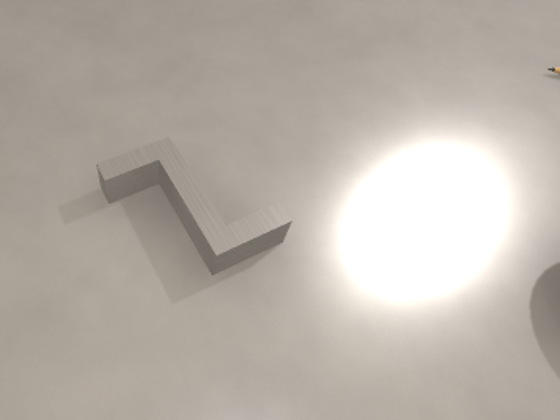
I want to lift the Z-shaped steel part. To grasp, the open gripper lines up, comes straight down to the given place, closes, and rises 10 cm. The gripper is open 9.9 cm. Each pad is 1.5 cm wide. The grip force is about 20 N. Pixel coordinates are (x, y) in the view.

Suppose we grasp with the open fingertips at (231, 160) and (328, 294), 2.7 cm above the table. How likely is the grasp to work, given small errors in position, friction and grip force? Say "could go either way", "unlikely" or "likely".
could go either way
